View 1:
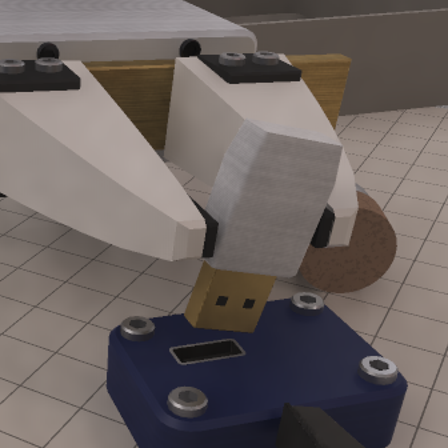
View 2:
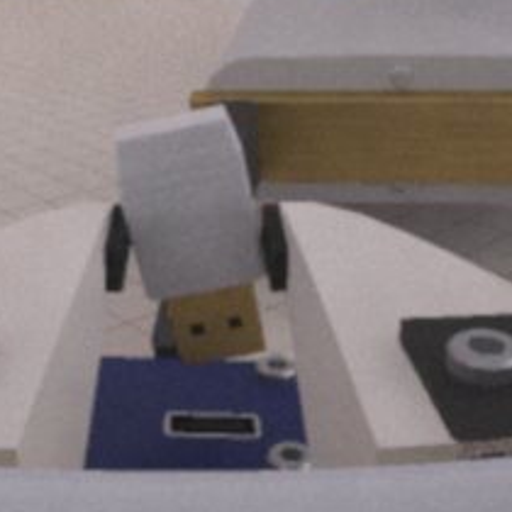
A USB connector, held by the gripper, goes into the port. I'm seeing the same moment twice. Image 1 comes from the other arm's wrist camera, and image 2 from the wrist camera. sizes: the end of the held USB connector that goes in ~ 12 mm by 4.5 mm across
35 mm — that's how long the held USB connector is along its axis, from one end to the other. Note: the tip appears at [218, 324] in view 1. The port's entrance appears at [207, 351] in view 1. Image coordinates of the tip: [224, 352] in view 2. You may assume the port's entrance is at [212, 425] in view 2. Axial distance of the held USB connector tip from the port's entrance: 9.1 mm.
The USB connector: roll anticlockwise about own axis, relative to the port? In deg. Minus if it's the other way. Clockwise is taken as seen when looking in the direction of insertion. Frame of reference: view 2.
0
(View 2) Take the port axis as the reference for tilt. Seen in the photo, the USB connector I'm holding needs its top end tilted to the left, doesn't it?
No
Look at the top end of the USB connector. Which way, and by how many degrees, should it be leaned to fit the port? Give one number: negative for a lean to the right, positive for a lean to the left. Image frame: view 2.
-14°
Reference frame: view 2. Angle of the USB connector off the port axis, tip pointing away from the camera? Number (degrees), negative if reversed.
+1
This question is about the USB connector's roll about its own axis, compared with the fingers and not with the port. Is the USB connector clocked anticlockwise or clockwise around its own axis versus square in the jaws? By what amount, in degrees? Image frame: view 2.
0°
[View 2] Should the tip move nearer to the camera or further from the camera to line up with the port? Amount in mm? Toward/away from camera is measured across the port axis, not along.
Nearer, 5.2 mm
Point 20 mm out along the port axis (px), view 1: [219, 255]
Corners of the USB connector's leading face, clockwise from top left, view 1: [182, 315], [241, 321], [253, 334], [193, 328]
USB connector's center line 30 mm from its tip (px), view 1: [283, 159]
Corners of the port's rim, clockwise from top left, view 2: [169, 414], [254, 416], [256, 435], [168, 433]
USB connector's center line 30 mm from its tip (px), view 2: [177, 155]
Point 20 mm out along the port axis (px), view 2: [219, 299]
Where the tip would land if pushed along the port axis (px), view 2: [220, 405]
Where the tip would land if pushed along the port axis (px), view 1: [212, 367]
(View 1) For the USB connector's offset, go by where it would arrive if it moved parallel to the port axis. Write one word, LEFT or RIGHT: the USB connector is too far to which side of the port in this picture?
RIGHT
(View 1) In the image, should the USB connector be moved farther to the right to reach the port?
No
